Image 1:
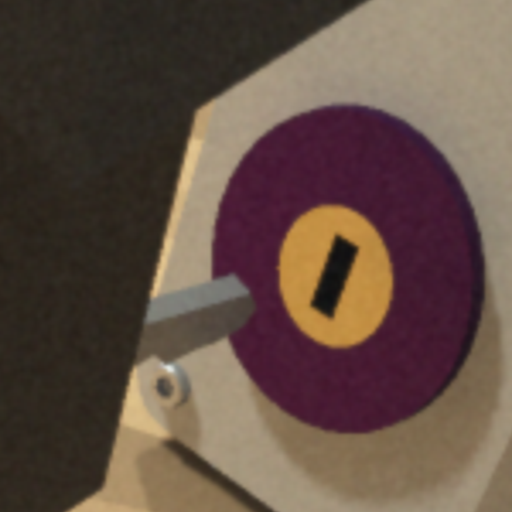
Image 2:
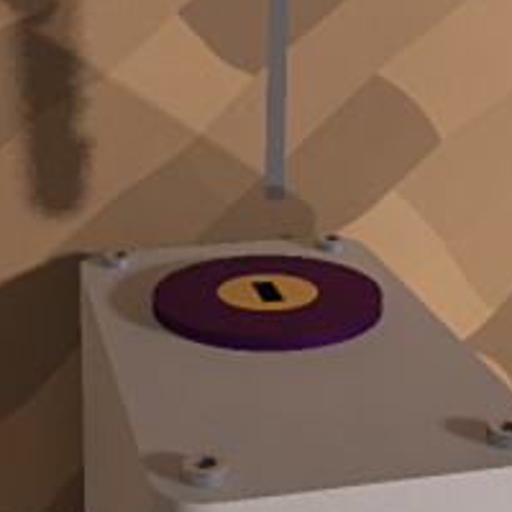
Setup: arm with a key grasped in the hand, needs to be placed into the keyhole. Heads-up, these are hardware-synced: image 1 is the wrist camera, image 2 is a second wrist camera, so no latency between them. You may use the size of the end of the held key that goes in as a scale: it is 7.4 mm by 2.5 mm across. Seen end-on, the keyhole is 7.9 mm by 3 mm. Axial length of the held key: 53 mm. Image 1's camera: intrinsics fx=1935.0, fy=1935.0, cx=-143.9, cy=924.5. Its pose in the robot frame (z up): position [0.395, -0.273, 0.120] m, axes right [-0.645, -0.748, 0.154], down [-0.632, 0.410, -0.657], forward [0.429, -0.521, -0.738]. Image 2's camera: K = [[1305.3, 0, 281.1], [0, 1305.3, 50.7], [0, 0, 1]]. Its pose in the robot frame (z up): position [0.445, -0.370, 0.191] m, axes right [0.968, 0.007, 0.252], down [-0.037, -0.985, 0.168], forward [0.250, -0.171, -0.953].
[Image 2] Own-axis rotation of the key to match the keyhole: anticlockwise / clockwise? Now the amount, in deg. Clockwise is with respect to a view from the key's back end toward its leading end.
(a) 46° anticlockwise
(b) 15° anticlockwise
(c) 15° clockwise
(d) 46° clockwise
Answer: b
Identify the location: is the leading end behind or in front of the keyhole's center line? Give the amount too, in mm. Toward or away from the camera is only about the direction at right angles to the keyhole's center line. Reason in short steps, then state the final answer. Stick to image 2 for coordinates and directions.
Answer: Image 2: leading end at [274, 198], keyhole at [267, 291]
Image 1: leading end at [241, 307], keyhole at [334, 277]
Let g be the gap along the axis, d the offset away from image 2's camera, and s the offset to the right in image 2
s ≈ 0.8 mm
In image 2 it looks 12.2 mm out along the axis: 0.94 g + 0.35 d = 12.2
In image 1 it looks -0.4 mm across the axis (down is positive): 0.51 d - 0.86 s = -0.4
Solving: g = 12.8 mm, d = 0.6 mm
So: Behind, 0.6 mm
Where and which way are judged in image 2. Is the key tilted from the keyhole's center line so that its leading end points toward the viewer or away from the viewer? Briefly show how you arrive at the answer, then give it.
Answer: If it were straight, the key would be seen about 74° from end-on
It's seen about 70° from end-on
Its back end leans 74 - 70 = 4° toward the viewer, so its leading end points away from the viewer
So: Away
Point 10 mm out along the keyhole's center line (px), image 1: [268, 302]
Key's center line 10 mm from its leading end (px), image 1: [173, 328]
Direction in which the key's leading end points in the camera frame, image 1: [0.74, -0.37, 0.56]
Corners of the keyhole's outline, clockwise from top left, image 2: [249, 282], [271, 281], [286, 301], [263, 303]
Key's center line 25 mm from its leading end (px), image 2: [278, 13]
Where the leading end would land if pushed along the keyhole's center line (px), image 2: [273, 290]
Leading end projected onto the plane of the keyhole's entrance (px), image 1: [326, 275]
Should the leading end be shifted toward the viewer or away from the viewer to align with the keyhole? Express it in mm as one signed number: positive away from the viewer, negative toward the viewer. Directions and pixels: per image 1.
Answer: -0.8
